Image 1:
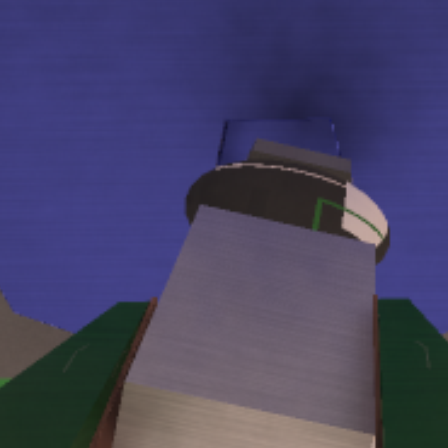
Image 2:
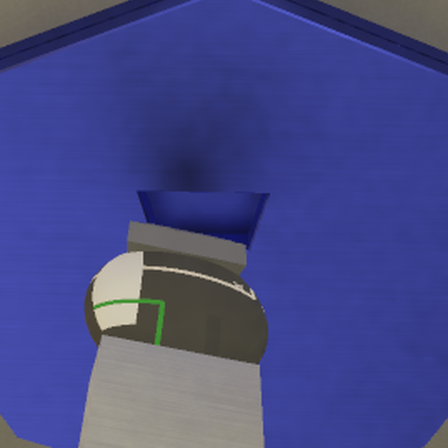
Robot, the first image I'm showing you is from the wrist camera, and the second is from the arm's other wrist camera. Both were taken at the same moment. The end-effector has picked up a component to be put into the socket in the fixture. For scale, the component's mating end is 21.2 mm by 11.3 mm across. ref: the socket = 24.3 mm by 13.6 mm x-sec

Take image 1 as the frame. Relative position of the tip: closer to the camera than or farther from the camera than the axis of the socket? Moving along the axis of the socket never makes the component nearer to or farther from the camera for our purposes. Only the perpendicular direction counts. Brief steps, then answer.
Image 1: tip at (298, 171), socket at (279, 158)
Image 2: tip at (181, 243), socket at (203, 222)
Let g be the gap along the axis, d the offset away from image 1's camera, and s the offset to the right in image 1
s ≈ 3.7 mm
In image 1 it looks 1.5 mm out along the axis: 0.36 g + 0.93 d - 0.03 s = 1.5
In image 2 it looks 4.1 mm out along the axis: 0.63 g - 0.77 d - 0.13 s = 4.1
Solving: g = 6.4 mm, d = -0.7 mm
Answer: closer
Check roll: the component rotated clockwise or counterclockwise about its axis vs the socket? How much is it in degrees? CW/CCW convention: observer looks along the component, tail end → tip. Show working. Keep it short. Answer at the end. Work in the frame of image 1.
Across its tip, its midline runs from (264, 164) to (332, 179)
Matched to the socket, that would run from (264, 172) to (333, 171)
So it's rolled about 14° clockwise
Answer: clockwise, 14°
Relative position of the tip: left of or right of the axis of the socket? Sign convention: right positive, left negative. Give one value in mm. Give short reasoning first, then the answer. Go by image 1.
Tip at (298, 171), socket at (279, 158)
Gap along the axis ≈ 6.4 mm
Pushed straight in, it lands at (300, 158)
Its miss has a component of 21.2 px right
Scale that way ≈ 5.76 px/mm
Offset = 21.2 / 5.76 = 3.7 mm
Answer: 3.7
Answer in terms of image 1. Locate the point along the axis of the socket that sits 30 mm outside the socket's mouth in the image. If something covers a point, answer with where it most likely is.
(262, 232)
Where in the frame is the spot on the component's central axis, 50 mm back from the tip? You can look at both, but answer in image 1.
(265, 333)
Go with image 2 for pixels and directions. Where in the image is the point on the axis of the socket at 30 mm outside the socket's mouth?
(196, 341)
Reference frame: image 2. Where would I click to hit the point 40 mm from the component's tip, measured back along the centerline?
(171, 425)
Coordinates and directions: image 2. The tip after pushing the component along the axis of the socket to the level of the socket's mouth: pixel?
(183, 221)
